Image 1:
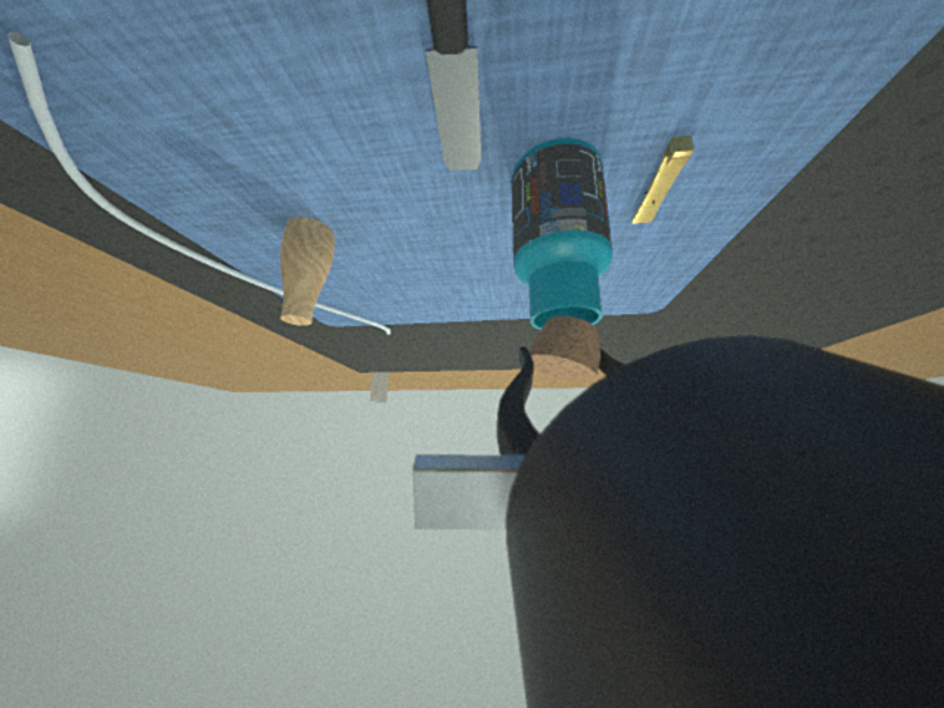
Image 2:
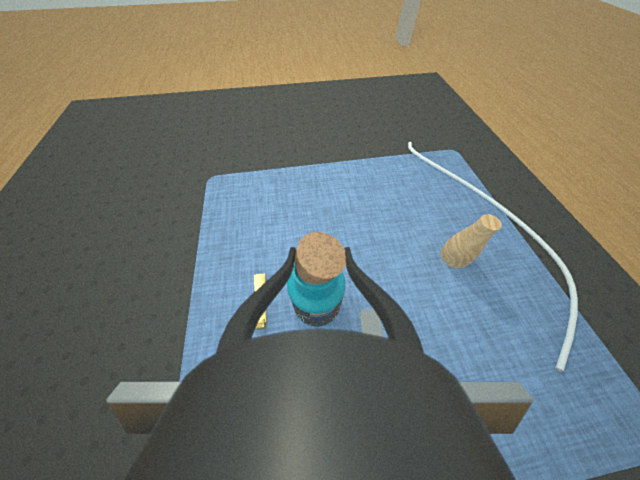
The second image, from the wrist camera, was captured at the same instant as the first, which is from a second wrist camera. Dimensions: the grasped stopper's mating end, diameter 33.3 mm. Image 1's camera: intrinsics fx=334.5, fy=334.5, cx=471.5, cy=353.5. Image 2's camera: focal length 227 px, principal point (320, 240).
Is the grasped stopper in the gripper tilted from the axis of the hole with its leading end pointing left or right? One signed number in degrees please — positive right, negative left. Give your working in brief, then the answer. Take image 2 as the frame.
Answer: Leading end at (312, 267)
20 mm back along its center line: (321, 255)
If it were straight, that would be at (312, 255)
The difference has a component of 9.0 px right
At about 1.46 px/mm, that's 9.0 / 1.46 = 6.2 mm
Its back end leans asin(6.2 / 20) = 18° that way, so its leading end points left
So: -18
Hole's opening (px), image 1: (565, 319)
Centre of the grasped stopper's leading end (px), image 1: (571, 328)
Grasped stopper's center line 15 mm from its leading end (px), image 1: (564, 354)
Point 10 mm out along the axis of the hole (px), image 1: (566, 337)
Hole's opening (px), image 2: (315, 267)
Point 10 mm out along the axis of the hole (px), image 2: (315, 261)
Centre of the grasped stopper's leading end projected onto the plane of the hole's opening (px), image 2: (313, 270)
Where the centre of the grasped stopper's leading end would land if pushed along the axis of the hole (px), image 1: (570, 317)
